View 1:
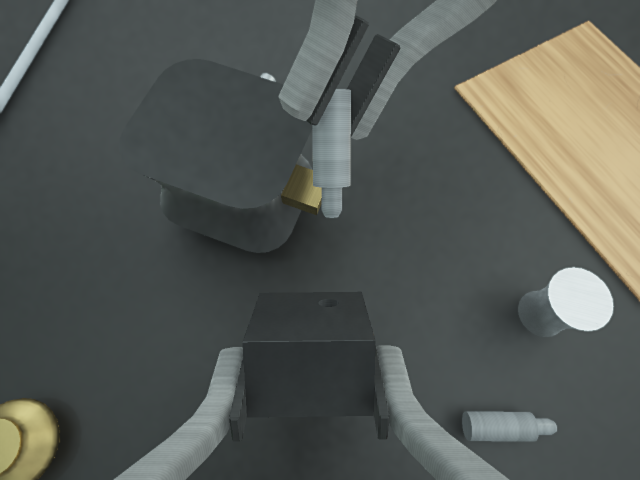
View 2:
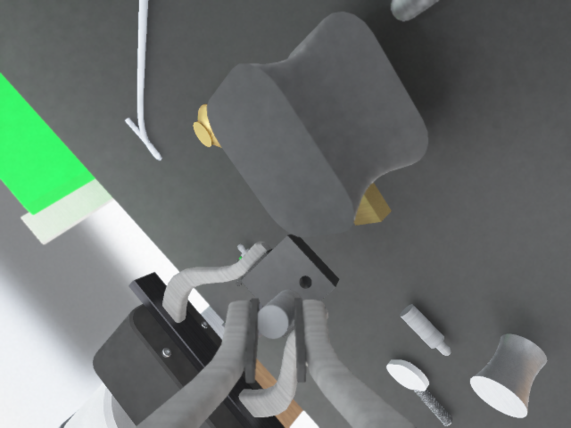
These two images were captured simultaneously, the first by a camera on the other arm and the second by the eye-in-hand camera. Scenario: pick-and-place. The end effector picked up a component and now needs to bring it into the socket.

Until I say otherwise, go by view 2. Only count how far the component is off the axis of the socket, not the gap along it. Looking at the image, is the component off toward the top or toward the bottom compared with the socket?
It's off toward the bottom of the image.
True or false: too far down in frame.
True
